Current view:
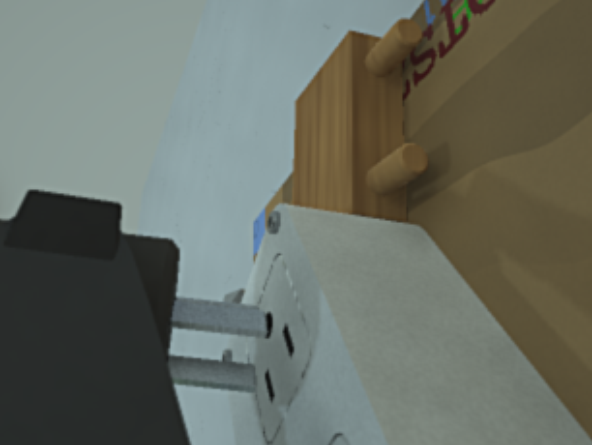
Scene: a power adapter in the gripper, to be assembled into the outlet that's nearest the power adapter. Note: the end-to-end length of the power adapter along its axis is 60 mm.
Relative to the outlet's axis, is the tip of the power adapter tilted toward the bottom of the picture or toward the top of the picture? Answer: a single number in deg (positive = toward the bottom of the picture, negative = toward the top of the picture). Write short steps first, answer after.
Tip at [259, 335]
10 mm back along its center line: [208, 329]
If it were straight, that would be at [209, 329]
The difference has a component of 0.4 px toward the top of the picture
At about 5.3 px/mm, that's 0.4 / 5.3 = 0.1 mm
Its tail end leans asin(0.1 / 10) = 1° that way, so its tip points toward the bottom of the picture
=> 1
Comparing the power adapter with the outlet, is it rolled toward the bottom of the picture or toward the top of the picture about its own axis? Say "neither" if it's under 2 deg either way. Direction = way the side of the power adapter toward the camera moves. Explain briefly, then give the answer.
Across its tip, its midline runs from [254, 363] to [265, 304]
Matched to the outlet, that would run from [253, 361] to [265, 306]
So it's rolled about 5° toward the top of the picture
=> up
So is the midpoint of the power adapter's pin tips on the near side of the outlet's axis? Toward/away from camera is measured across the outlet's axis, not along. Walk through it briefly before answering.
Tip at [259, 335], outlet at [273, 344]
Gap along the axis ≈ 4.8 mm
Pushed straight in, it lands at [282, 337]
Its miss has a component of 8.8 px to the near side
Scale that way ≈ 1.73 px/mm
Offset = 8.8 / 1.73 = 5.1 mm
=> yes
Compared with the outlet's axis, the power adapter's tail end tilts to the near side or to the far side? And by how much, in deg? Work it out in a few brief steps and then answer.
Tip at [259, 335]
10 mm back along its center line: [208, 329]
If it were straight, that would be at [209, 329]
The difference has a component of 2.1 px to the far side
At about 1.15 px/mm, that's 2.1 / 1.15 = 1.8 mm
Its tail end leans asin(1.8 / 10) = 10° that way, so its tip points to the near side
=> far side, 10 deg
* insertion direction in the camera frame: [0.97, 0.14, 0.20]
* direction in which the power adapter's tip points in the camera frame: [0.99, 0.12, 0.02]
